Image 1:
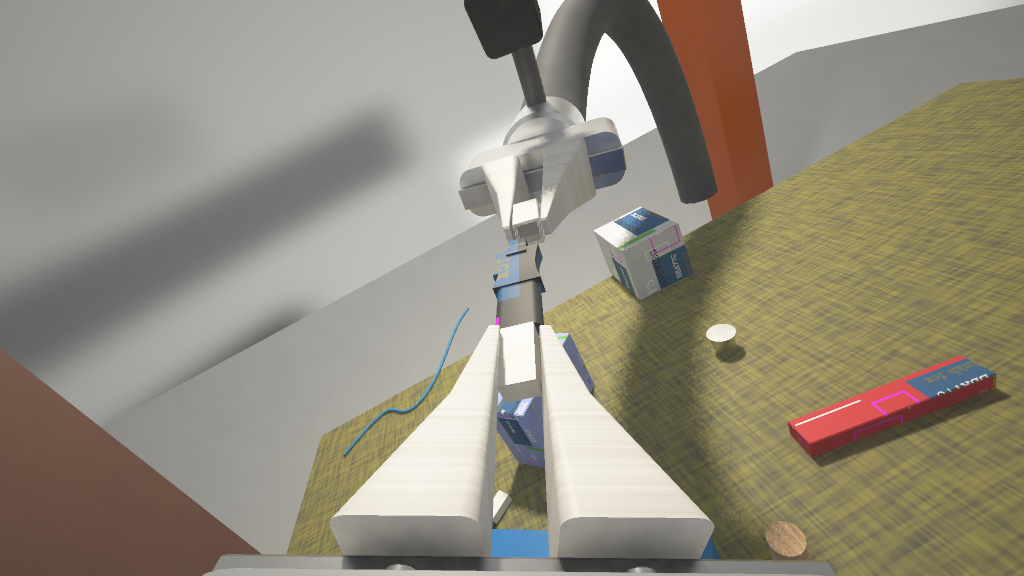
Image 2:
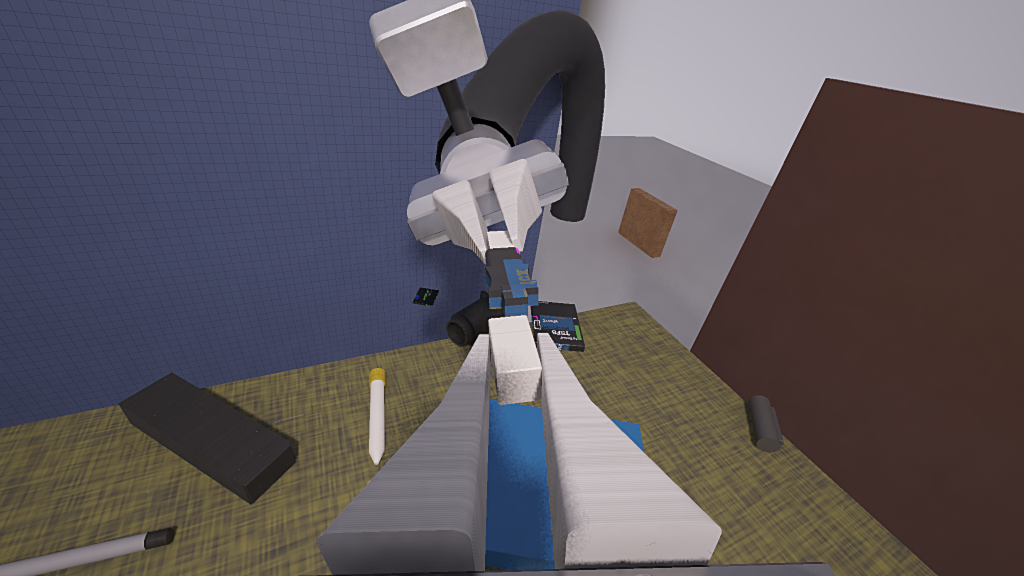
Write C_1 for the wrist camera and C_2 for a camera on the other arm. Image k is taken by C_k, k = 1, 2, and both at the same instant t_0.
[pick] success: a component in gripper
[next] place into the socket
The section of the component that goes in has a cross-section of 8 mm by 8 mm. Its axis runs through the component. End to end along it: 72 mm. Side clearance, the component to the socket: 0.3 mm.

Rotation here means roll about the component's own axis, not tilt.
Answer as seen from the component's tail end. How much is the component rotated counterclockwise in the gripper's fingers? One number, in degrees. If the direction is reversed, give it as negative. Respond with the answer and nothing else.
17
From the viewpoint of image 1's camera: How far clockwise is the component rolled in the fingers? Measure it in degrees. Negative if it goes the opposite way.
-17
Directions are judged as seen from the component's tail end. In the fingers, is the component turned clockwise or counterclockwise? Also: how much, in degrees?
17° counterclockwise
